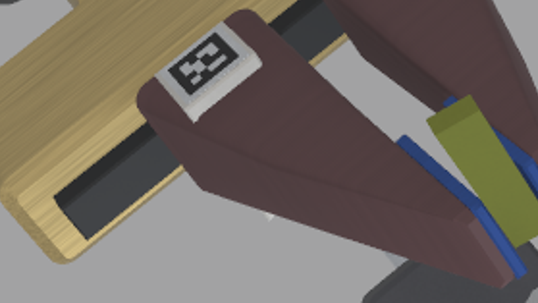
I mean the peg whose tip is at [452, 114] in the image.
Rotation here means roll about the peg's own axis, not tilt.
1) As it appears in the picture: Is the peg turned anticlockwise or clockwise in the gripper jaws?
clockwise

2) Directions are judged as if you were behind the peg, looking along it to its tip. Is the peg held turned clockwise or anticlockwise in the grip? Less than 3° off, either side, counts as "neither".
anticlockwise
